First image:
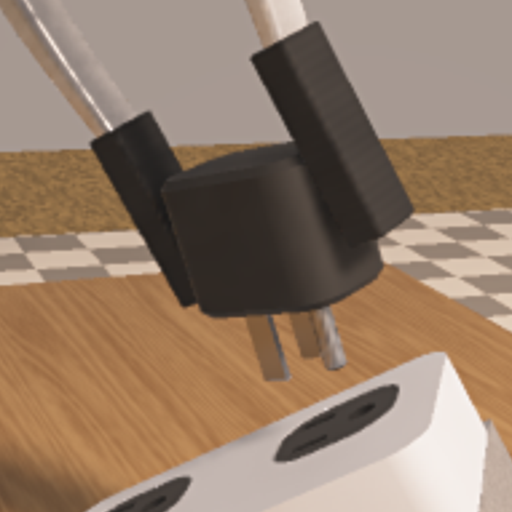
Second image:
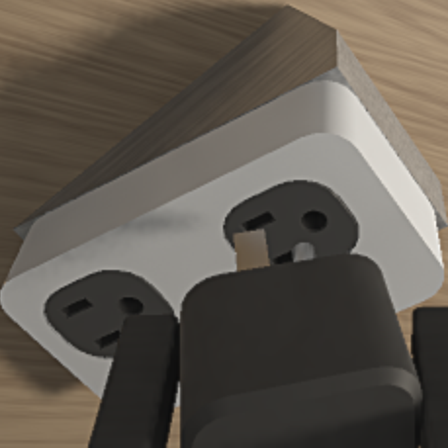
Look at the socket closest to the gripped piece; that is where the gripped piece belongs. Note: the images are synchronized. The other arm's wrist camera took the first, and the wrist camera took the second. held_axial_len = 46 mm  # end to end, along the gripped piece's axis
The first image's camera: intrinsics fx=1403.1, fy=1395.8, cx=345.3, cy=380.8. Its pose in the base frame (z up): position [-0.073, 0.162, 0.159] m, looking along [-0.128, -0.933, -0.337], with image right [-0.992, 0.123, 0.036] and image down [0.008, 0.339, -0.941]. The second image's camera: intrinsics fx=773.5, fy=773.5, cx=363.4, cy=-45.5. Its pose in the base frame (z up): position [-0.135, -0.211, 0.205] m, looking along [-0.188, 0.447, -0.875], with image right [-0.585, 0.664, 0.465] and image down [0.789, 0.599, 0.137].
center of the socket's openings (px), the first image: (336, 422)
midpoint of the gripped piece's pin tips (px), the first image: (315, 368)
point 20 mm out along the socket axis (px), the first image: (290, 340)
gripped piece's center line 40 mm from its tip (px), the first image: (259, 185)
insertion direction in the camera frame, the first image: [0.46, 0.86, 0.23]
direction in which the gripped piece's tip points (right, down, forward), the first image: [0.27, 0.92, 0.29]
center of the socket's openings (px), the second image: (291, 231)
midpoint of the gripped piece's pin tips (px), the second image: (275, 254)
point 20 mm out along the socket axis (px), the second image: (286, 305)
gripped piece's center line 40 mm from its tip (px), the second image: (302, 420)
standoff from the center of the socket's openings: 11 mm
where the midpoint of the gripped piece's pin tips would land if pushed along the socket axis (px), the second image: (278, 215)
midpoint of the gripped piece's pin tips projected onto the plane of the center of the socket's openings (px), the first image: (340, 413)
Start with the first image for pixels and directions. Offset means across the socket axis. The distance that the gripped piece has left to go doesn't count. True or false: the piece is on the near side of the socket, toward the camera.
False
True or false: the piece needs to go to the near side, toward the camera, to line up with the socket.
True
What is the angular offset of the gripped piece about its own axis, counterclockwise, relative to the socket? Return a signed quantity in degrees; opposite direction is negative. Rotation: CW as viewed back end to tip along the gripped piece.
-29
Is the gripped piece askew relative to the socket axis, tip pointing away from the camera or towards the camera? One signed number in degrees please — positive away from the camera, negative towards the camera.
4
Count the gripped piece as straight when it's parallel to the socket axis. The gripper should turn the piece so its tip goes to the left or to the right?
So the tip goes to the right.
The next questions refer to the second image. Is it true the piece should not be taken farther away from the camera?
No
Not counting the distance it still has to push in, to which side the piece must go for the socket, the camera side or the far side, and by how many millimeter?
To the far side, 5 mm.
